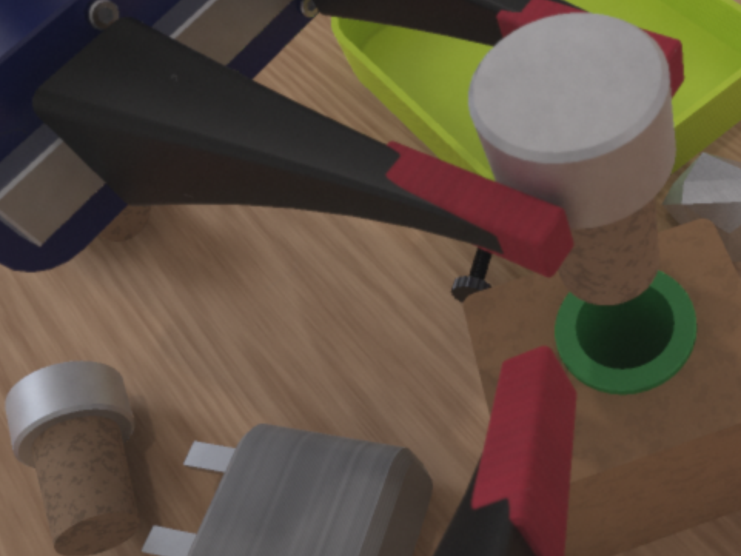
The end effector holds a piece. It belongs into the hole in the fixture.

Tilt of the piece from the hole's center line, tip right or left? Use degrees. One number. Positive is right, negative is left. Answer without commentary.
0.0

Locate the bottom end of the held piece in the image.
(608, 260)

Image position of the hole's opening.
(624, 323)

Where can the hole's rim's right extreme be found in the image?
(673, 312)

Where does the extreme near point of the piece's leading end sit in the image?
(618, 303)

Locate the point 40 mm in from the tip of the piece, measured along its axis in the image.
(573, 109)

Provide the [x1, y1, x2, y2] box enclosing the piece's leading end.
[559, 219, 659, 305]

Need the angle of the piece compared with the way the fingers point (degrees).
89.9°

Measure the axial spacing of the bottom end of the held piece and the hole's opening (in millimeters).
24.2 mm

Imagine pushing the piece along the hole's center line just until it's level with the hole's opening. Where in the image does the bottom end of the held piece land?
(623, 324)

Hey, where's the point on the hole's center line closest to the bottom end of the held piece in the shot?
(610, 260)
